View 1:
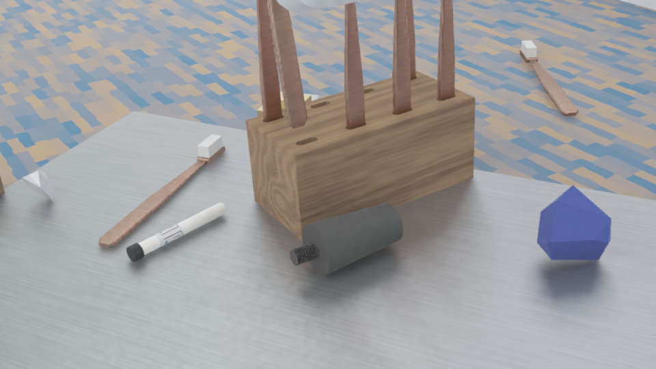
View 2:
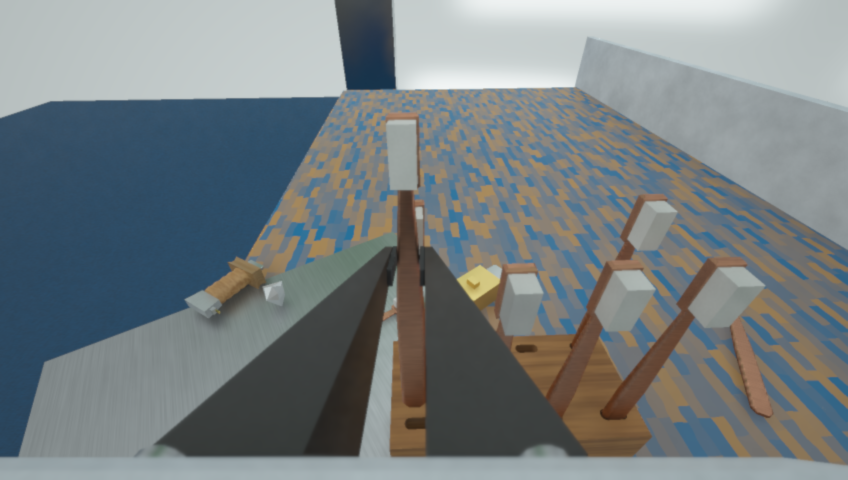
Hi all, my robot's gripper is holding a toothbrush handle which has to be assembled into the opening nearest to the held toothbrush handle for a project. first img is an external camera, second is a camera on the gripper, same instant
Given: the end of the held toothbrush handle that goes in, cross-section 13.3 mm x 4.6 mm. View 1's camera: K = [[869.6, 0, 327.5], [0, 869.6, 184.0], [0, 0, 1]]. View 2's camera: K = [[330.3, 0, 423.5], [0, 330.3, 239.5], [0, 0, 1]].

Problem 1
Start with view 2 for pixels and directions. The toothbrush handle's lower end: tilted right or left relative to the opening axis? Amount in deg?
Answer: right, 0.1 degrees
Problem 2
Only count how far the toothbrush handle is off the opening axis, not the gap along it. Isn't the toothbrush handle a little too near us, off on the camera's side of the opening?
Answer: No
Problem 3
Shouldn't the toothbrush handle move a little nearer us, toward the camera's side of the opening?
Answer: Yes
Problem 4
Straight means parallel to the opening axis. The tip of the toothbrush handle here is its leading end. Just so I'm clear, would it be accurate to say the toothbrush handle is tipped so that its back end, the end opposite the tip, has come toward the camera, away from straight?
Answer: No
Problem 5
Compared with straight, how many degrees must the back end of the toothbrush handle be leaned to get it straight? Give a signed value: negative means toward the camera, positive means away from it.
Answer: -10.1°
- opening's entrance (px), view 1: [306, 141]
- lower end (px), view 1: [298, 126]
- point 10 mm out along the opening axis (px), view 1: [305, 126]
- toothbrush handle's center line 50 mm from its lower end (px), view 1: [284, 46]
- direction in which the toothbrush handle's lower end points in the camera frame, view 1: [0.15, 0.93, 0.33]
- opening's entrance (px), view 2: [418, 423]
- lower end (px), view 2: [414, 404]
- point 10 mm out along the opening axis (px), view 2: [417, 414]
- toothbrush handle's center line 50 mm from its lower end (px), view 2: [411, 335]
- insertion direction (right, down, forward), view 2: [0.00, 0.79, 0.61]
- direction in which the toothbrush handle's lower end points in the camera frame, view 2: [0.01, 0.89, 0.47]
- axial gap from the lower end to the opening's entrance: 8 mm
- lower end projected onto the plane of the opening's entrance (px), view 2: [414, 412]
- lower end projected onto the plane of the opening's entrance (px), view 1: [299, 138]
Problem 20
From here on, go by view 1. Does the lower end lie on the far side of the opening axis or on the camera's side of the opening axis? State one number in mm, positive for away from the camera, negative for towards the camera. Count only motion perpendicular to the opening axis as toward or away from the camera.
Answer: 5
